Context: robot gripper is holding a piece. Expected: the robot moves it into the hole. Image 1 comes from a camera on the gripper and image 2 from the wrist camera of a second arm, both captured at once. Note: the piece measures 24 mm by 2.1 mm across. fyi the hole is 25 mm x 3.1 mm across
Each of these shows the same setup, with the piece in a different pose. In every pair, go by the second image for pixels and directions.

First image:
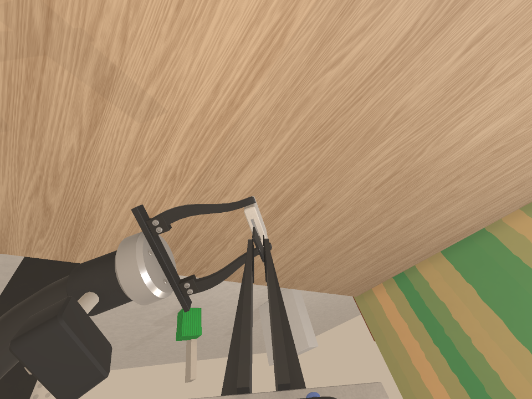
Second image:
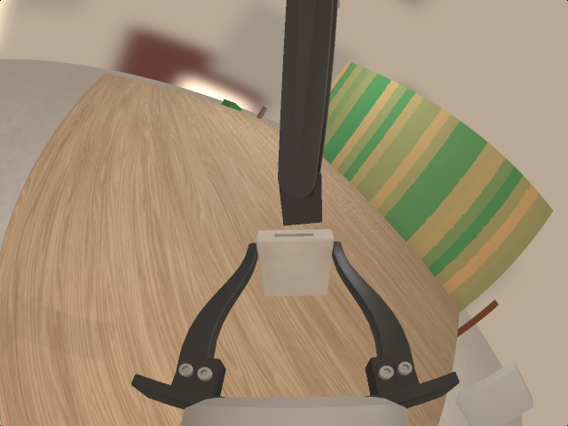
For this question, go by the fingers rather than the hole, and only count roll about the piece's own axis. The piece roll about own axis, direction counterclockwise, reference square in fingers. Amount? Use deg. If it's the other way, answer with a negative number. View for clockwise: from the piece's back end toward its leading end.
20
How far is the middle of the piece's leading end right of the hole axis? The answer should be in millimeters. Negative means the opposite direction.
5
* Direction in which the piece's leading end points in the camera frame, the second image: [0.09, 0.86, 0.50]

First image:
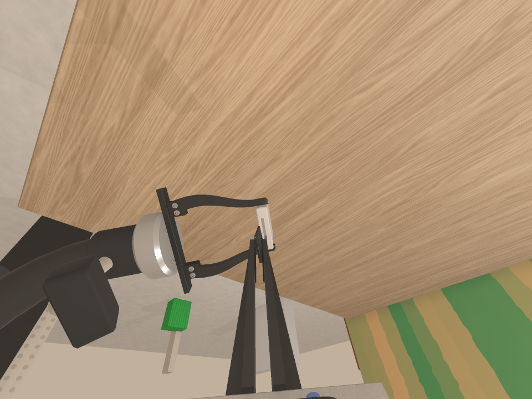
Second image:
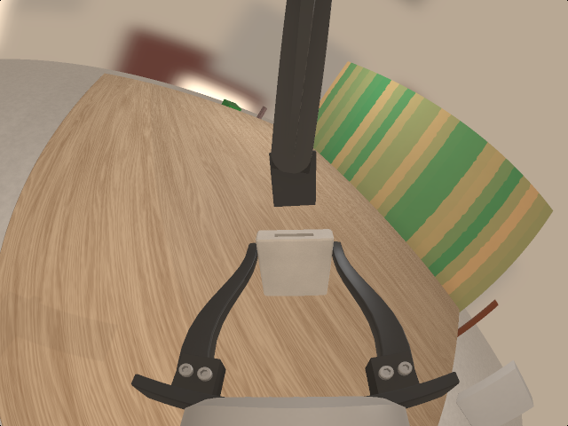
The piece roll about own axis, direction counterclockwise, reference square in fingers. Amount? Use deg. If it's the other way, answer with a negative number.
10
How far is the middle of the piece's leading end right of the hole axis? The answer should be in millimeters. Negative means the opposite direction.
1
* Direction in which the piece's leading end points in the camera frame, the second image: [0.06, 0.84, 0.55]

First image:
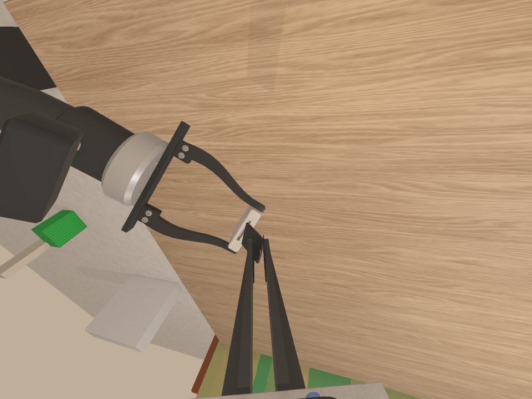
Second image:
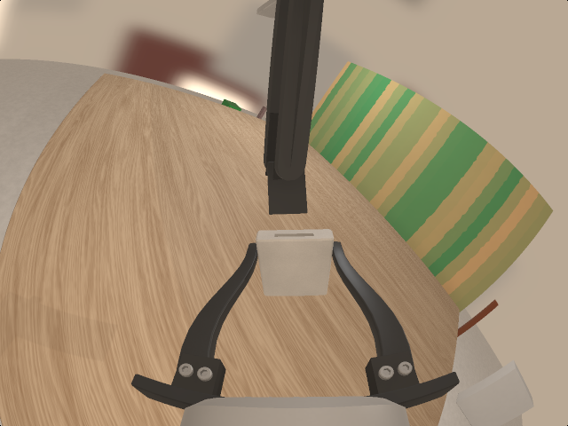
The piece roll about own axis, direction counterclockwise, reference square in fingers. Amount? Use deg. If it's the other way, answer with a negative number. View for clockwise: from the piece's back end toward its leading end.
-17
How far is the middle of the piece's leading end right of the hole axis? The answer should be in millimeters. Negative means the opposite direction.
-3
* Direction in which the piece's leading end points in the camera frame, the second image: [0.05, 1.00, -0.07]

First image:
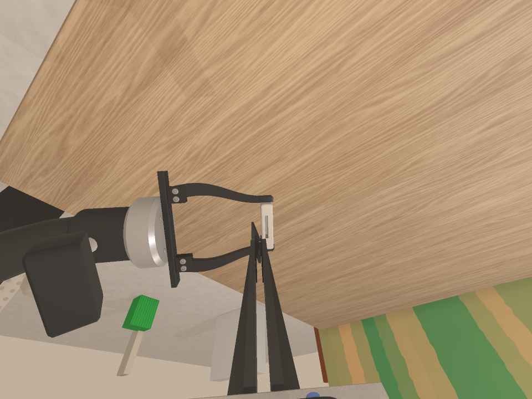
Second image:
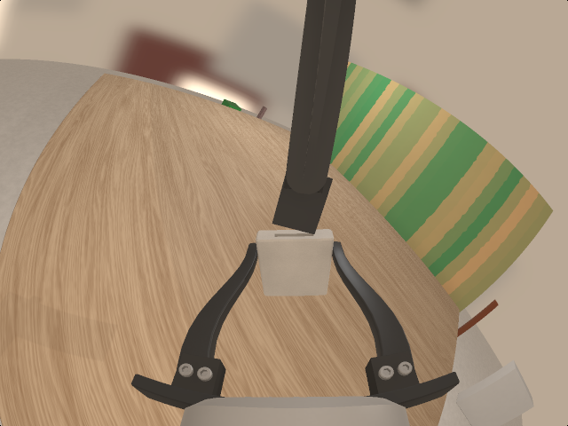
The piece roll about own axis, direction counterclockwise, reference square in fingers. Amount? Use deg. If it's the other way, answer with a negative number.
-2
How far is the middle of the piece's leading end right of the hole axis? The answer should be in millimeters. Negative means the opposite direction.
0
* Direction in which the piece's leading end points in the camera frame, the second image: [-0.26, 0.92, 0.30]
